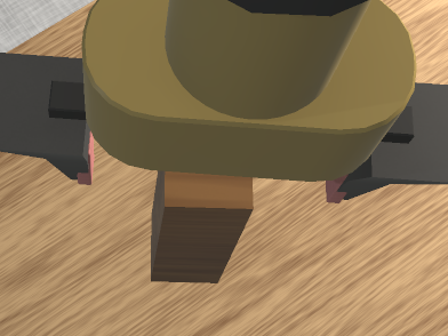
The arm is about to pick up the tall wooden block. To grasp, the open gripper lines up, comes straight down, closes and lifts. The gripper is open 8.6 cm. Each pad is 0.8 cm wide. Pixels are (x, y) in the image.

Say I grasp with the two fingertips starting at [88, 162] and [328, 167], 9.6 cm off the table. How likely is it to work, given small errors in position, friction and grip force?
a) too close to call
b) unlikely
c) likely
a
